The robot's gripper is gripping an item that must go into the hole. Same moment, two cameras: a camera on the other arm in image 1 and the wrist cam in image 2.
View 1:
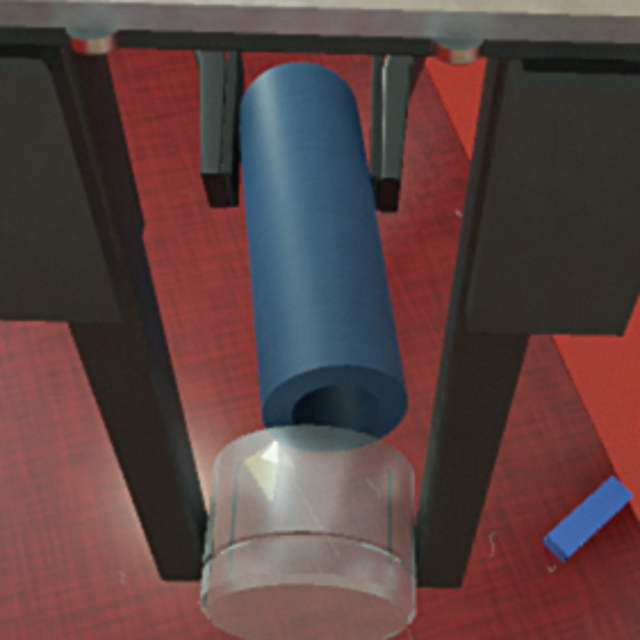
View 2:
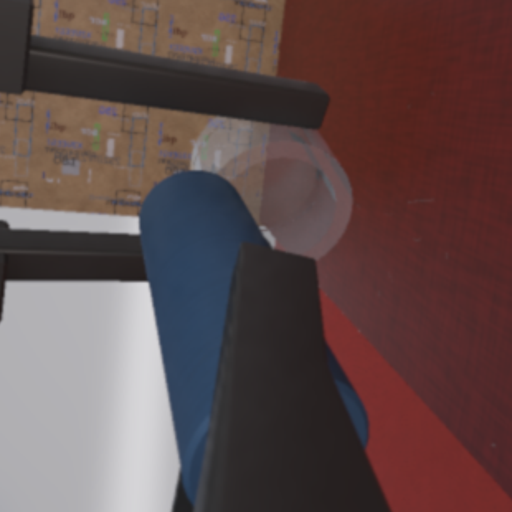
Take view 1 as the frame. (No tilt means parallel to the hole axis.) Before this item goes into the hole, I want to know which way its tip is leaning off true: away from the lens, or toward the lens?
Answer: Toward the lens

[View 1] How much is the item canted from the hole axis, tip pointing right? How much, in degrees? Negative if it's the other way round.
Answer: 7

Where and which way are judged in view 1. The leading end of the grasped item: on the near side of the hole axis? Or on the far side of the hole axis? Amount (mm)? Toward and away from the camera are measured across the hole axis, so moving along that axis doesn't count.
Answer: Near side, 25 mm

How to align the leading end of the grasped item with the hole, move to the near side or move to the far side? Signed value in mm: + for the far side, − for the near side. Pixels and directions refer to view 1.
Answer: 25
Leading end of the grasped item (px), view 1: (335, 412)
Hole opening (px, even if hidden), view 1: (314, 478)
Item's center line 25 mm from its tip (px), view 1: (323, 316)
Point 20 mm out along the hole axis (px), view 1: (317, 404)
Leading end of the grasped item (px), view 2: (192, 219)
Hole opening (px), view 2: (278, 212)
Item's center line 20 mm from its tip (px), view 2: (205, 252)
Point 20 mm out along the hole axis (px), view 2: (293, 250)
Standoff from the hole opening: 2 mm
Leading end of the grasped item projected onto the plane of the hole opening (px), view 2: (192, 215)
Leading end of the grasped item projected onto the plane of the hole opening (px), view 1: (334, 421)

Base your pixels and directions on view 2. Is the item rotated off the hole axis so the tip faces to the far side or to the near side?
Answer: Far side

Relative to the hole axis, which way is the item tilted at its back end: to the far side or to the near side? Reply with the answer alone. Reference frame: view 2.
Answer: Near side
